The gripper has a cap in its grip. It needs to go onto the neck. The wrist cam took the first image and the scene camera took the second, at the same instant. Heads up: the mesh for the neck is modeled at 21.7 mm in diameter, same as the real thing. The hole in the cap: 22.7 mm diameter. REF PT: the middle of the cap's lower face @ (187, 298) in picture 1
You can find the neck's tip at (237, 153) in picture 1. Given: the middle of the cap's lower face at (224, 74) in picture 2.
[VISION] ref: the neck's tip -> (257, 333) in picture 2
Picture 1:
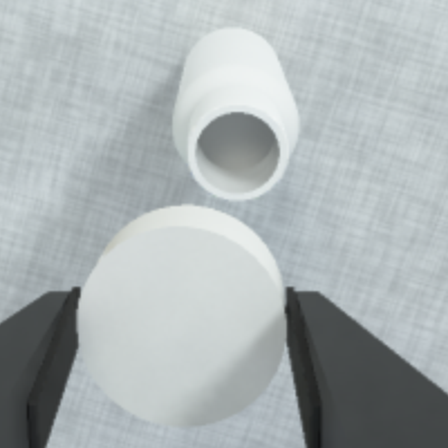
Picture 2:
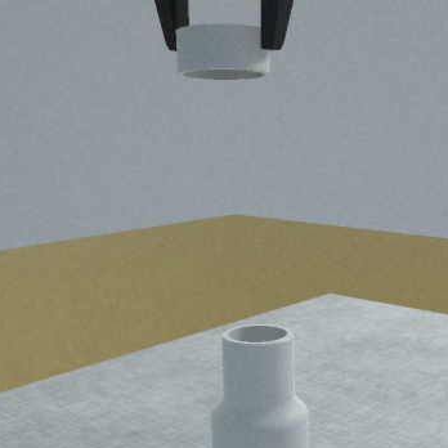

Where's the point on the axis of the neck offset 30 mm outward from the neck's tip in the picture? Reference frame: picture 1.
(240, 194)
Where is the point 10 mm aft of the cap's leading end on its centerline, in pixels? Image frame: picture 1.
(181, 324)
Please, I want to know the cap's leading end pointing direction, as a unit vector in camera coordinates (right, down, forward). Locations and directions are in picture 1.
[0.08, -0.17, 0.98]
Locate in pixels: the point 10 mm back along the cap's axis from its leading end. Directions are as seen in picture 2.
(222, 37)
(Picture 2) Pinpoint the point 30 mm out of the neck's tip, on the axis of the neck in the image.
(255, 234)
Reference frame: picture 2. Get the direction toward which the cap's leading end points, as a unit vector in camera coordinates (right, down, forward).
[0.01, 0.99, 0.17]
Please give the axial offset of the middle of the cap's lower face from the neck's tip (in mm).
74.8 mm
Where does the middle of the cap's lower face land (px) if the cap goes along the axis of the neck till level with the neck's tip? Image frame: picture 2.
(233, 331)
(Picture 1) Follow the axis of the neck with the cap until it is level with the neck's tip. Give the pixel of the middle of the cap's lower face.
(199, 156)
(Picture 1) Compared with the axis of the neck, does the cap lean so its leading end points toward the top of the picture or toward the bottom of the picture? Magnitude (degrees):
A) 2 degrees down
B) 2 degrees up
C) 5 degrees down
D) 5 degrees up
C
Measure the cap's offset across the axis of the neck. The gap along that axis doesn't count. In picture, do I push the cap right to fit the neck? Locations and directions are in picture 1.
Yes
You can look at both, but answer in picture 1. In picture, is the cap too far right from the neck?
No
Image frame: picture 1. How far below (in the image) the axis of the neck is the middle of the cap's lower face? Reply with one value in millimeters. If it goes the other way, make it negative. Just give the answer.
0.8
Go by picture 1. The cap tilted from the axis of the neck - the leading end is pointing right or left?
right
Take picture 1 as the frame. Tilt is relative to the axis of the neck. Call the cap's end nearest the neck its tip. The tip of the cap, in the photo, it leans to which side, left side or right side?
right
